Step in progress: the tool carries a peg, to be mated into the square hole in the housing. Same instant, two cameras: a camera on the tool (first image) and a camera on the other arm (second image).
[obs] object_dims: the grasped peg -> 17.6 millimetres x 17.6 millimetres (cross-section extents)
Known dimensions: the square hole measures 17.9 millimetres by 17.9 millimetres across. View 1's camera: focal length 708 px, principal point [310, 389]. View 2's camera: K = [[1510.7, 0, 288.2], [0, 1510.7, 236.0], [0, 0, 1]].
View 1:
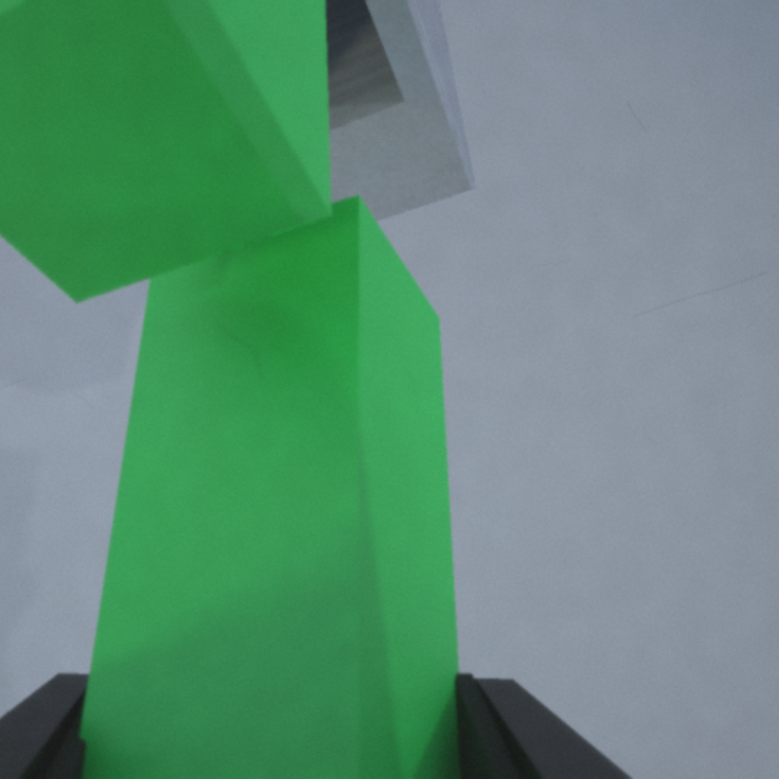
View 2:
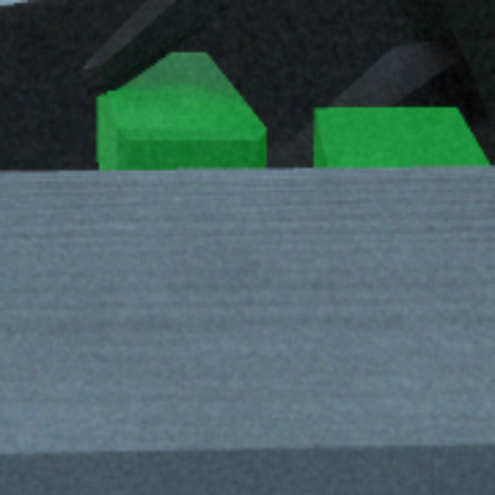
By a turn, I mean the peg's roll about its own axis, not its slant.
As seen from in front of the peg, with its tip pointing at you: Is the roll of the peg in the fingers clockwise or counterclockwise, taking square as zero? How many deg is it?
Clockwise, 29 degrees
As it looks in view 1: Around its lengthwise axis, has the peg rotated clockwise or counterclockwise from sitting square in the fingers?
Counterclockwise
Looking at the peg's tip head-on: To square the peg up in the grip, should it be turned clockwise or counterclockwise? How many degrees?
Counterclockwise, 29 degrees
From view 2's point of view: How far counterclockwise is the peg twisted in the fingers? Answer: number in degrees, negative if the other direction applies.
-29
